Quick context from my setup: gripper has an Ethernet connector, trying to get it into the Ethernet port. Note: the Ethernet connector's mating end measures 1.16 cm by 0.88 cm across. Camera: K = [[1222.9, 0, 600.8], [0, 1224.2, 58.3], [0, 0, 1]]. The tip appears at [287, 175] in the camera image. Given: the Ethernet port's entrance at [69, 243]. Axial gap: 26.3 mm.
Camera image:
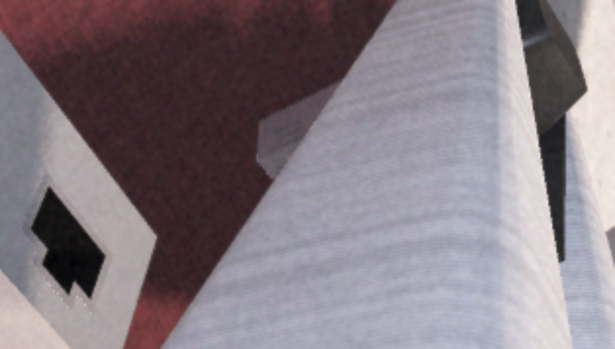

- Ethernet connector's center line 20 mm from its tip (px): [446, 96]
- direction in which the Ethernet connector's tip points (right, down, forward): [-0.89, 0.44, 0.12]
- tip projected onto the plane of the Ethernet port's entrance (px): [71, 238]
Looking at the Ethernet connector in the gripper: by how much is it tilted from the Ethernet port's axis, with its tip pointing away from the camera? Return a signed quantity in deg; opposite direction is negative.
0.1
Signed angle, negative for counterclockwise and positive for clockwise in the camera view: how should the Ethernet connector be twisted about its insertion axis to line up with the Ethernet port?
2.9°
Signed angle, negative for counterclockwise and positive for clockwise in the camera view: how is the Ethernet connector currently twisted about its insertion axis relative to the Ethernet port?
-2.9°
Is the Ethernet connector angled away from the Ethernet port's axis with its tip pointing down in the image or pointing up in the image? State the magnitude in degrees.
9.7° down
